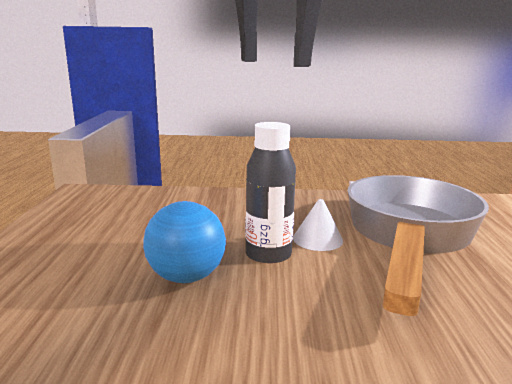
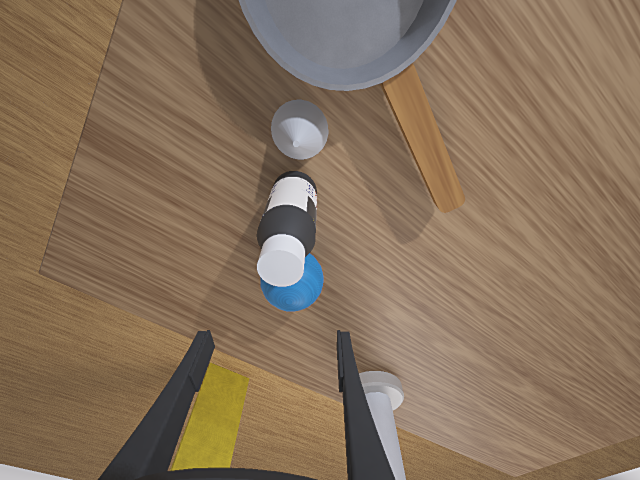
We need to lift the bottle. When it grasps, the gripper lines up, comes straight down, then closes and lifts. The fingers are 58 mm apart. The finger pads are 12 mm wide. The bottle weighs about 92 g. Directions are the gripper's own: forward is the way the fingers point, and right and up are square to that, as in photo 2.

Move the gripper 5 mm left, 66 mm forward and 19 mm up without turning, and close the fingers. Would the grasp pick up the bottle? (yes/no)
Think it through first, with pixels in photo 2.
Open fingertips: (232, 229) and (325, 229)
Their height above the table: 95 mm
Way in: clear.
The fingers overlap it by 19 mm from their tips.
They only catch its edge, so the first finger pushes it aside.
Answer: no

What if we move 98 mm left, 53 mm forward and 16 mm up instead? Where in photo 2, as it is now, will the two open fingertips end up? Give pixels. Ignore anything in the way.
(71, 245) and (168, 245)

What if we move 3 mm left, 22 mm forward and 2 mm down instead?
(220, 306) and (329, 306)
